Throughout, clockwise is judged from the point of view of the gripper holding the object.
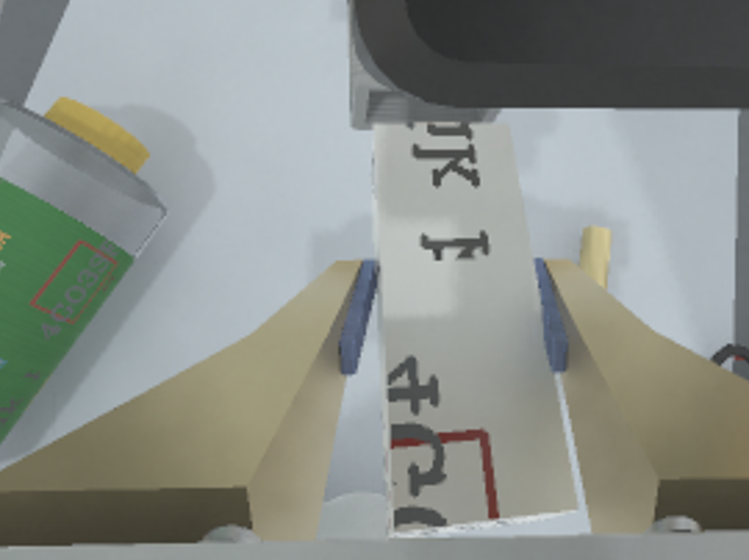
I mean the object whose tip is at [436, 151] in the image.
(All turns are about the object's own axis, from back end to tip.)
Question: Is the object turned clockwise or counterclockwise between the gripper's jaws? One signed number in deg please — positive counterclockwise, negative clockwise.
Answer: -8
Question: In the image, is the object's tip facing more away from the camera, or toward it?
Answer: away
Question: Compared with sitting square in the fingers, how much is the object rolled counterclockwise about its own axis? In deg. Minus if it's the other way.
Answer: -8
